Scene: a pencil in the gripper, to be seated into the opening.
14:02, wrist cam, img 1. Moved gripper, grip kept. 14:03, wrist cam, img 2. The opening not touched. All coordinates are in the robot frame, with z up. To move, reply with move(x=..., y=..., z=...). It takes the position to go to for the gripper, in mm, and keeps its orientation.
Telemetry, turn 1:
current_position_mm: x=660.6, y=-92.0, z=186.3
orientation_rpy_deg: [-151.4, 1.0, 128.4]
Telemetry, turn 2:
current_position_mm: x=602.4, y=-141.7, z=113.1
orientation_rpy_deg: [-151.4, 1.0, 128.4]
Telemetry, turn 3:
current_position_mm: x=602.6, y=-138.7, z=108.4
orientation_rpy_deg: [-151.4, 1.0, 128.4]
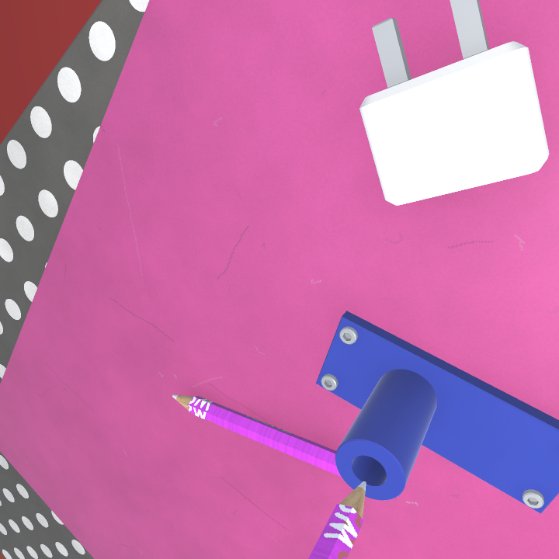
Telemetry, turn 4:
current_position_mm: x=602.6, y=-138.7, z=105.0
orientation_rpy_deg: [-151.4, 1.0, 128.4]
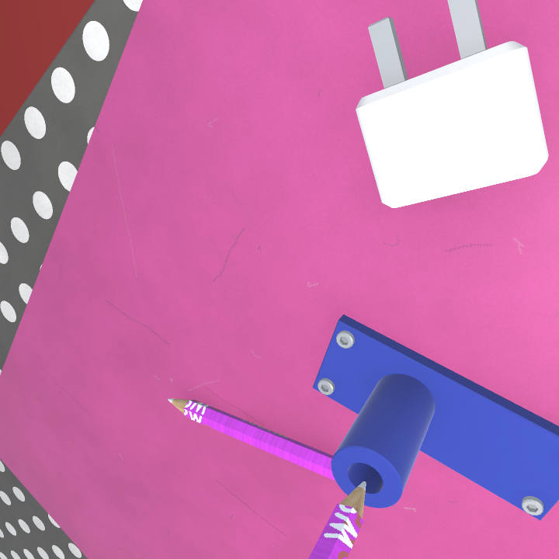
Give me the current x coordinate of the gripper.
602.6
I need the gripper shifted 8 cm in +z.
move(x=602.6, y=-138.7, z=185.0)
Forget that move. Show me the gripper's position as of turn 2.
x=602.4, y=-141.7, z=113.1
